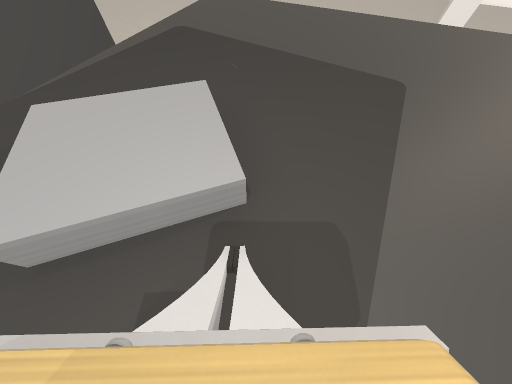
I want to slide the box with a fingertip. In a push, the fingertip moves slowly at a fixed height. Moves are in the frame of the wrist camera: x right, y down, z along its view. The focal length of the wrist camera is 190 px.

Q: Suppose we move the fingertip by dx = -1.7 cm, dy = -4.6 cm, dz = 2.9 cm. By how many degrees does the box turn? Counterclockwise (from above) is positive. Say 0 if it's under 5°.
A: 15
